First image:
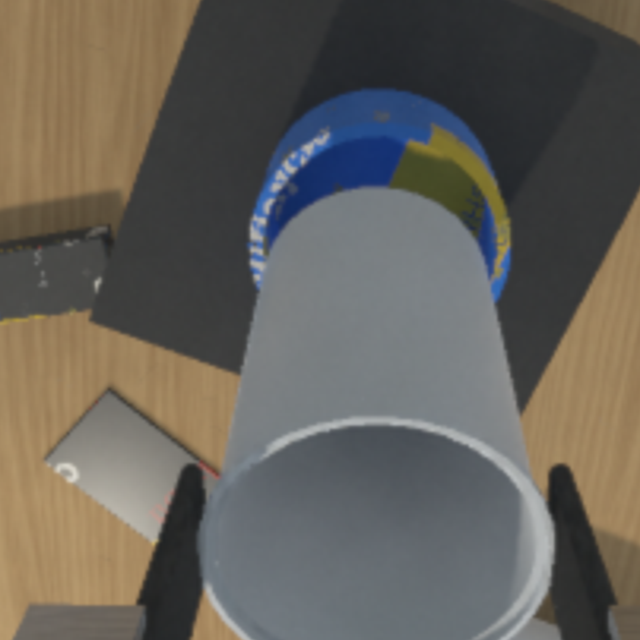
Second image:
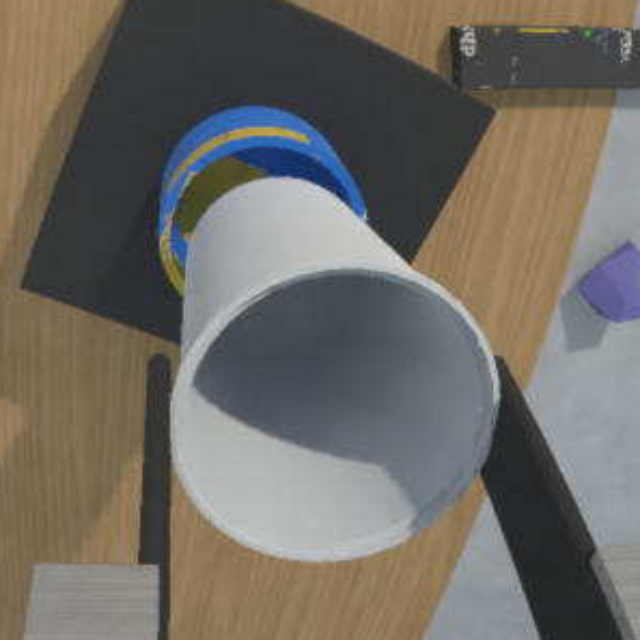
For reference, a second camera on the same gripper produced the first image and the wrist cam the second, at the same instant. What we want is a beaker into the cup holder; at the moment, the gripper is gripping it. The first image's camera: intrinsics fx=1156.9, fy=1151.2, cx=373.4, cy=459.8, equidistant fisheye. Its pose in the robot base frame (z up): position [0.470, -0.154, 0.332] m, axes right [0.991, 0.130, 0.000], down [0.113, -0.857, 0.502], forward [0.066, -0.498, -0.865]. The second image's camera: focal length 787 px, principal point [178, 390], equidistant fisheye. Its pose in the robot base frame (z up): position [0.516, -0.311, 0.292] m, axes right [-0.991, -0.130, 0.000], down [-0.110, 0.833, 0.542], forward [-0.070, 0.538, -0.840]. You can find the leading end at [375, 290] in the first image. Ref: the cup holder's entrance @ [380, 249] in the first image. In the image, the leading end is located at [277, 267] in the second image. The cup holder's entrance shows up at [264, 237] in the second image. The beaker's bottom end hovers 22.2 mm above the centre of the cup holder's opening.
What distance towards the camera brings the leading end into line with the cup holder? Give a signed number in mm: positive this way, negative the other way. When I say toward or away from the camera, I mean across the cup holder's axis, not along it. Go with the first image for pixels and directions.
0.8

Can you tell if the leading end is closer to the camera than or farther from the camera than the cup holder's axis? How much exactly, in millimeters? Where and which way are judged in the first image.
0.8 mm farther

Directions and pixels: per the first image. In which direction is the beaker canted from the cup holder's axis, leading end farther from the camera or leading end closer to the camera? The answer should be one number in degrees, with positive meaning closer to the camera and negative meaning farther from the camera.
7

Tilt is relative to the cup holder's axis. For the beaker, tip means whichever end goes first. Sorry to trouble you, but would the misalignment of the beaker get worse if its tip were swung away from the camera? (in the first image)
No

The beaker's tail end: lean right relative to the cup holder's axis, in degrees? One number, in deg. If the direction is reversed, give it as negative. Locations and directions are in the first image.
0
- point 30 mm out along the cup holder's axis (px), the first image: [381, 301]
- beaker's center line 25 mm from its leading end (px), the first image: [375, 356]
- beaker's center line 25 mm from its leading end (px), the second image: [291, 302]
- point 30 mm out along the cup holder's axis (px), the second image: [276, 284]
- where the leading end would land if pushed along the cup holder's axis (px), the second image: [268, 234]
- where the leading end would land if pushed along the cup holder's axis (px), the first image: [375, 252]
